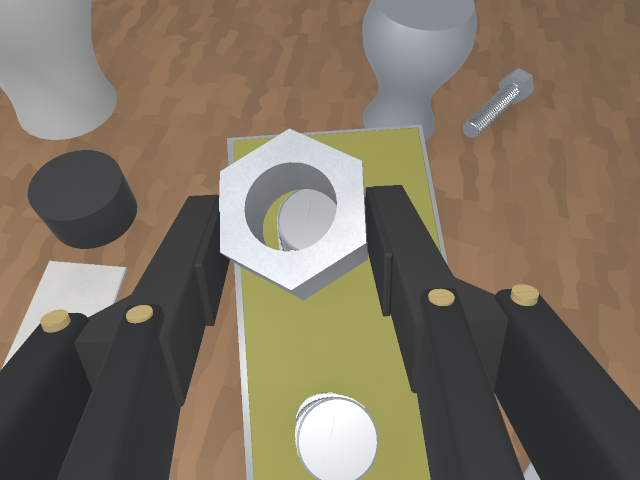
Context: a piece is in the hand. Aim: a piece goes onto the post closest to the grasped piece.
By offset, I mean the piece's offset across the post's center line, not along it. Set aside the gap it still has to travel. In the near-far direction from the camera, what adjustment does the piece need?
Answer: Move it farther from the camera.
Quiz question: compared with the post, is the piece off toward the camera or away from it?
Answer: Toward it
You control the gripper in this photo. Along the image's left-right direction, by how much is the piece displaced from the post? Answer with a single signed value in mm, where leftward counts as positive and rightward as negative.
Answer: +3.4 mm
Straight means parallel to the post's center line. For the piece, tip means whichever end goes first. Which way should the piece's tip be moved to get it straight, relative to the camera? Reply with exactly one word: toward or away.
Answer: toward
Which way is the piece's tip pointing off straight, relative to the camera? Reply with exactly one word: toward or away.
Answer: away
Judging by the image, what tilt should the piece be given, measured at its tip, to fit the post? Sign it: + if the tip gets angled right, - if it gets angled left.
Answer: -10°
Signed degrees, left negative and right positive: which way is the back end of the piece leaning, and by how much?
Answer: -10°
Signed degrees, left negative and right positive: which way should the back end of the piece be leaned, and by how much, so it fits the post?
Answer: +10°
